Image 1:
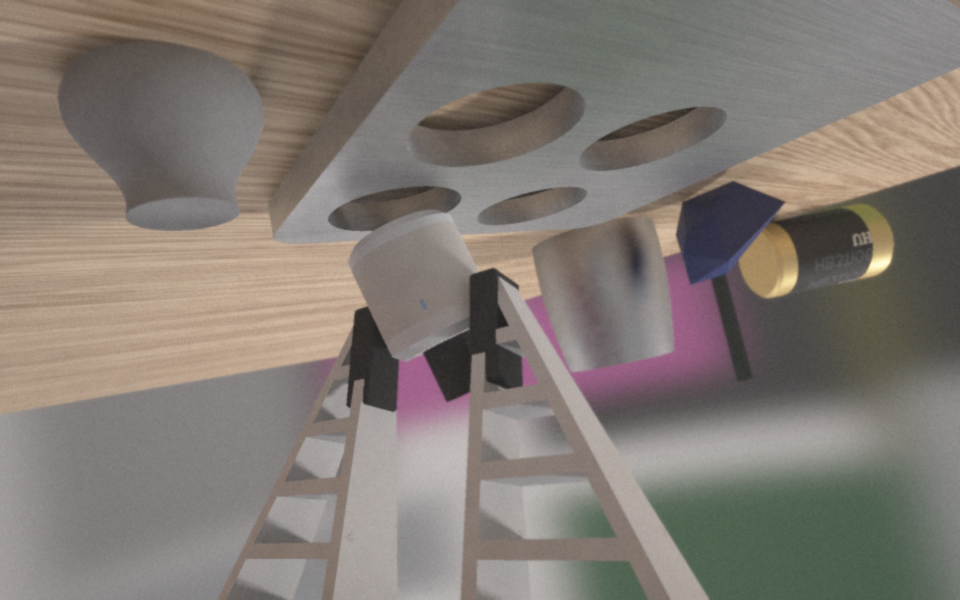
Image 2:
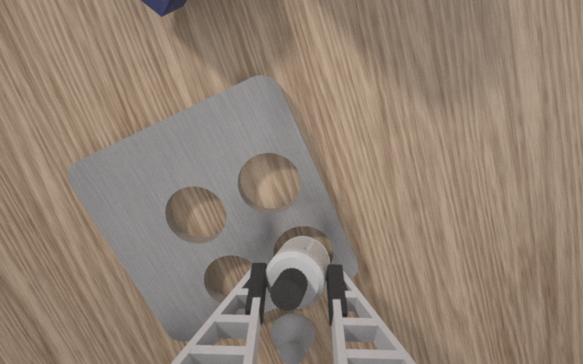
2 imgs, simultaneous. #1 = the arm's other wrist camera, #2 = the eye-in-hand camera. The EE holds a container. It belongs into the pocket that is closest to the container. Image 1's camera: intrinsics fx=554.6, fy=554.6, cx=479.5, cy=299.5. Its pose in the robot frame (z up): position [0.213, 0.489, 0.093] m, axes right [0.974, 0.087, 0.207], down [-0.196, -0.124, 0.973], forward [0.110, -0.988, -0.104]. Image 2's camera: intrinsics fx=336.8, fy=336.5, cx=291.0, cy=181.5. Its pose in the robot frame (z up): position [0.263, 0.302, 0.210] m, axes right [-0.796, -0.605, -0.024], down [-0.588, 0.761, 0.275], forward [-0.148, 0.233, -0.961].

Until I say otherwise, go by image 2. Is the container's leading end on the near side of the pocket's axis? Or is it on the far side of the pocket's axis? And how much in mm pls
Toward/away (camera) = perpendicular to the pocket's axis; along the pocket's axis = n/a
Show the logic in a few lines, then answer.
Image 2: leading end at [304, 259], pocket at [303, 253]
Image 1: leading end at [396, 233], pocket at [396, 210]
Let g be the gap along the axis, d the offset away from image 2's camera, and s the offset to the right in image 2
s ≈ 0.6 mm
In image 2 it looks 3.0 mm out along the axis: 0.47 g + 0.88 d = 3.0
In image 1 it looks 4.9 mm out along the axis: 0.96 g - 0.22 d + 0.18 s = 4.9
Solving: g = 5.1 mm, d = 0.7 mm
So: 0.7 mm to the far side
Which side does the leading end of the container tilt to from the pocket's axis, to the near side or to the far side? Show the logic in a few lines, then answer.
Leading end at [304, 259]
30 mm back along its center line: [291, 285]
If it were straight, that would be at [305, 296]
The difference has a component of 10.0 px to the near side
At about 2.15 px/mm, that's 10.0 / 2.15 = 4.7 mm
Its tail end leans asin(4.7 / 30) = 9° that way, so its leading end points to the far side
So: Far side
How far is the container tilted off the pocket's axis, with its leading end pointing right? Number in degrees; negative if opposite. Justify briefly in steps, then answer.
Leading end at [304, 259]
30 mm back along its center line: [291, 285]
If it were straight, that would be at [305, 296]
The difference has a component of 14.2 px left
At about 2.47 px/mm, that's 14.2 / 2.47 = 5.7 mm
Its tail end leans asin(5.7 / 30) = 11° that way, so its leading end points right
So: +11
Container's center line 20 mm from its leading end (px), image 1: [435, 312]
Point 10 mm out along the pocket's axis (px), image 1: [404, 253]
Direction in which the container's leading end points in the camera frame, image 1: [-0.44, -0.89, 0.07]
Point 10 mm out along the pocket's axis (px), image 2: [303, 263]
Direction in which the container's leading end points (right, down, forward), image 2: [0.22, -0.12, 0.97]
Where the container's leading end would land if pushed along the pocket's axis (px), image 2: [304, 254]
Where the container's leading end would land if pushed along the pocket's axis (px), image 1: [392, 211]
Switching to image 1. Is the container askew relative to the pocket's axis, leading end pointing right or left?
Left
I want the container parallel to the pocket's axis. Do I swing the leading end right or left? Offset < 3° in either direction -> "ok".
Right
